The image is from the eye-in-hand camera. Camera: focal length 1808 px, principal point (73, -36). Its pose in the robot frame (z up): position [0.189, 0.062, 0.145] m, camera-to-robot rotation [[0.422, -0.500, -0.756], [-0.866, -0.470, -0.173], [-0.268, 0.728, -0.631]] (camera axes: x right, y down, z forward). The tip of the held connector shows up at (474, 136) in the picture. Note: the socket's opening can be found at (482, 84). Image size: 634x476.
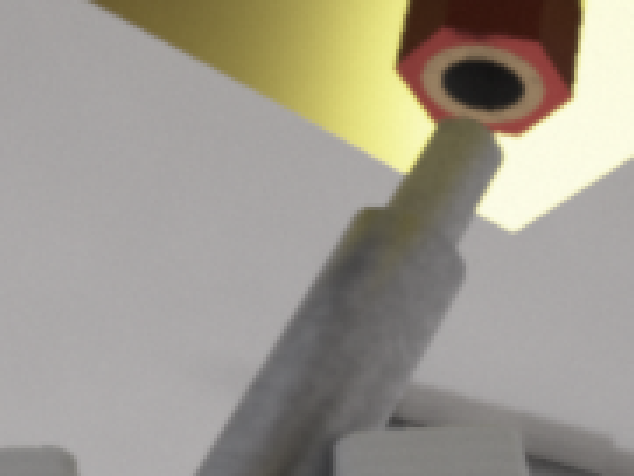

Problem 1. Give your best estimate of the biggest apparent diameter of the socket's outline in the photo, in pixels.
85
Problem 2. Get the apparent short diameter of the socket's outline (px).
52
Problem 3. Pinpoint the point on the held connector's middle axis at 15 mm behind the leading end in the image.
(381, 294)
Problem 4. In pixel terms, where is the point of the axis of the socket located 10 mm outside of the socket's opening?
(464, 195)
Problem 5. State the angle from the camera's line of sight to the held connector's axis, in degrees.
54
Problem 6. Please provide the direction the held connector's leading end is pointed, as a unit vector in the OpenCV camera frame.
[0.53, -0.65, 0.54]
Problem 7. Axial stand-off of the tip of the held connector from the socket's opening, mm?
5.0 mm
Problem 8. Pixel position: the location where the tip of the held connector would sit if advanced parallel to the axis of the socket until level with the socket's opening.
(482, 82)
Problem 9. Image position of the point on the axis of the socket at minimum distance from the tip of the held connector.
(473, 137)
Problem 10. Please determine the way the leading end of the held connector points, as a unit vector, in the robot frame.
[0.14, -0.25, -0.96]
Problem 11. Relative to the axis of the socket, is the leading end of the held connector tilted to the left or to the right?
Right
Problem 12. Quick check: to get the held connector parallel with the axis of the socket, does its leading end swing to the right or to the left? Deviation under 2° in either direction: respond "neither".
Left
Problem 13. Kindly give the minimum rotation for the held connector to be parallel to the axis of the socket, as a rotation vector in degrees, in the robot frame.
[14, 8, 0]
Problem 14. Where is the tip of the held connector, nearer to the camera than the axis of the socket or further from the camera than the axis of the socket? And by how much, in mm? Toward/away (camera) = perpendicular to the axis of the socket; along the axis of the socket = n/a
0.2 mm nearer
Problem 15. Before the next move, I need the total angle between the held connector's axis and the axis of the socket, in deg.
16
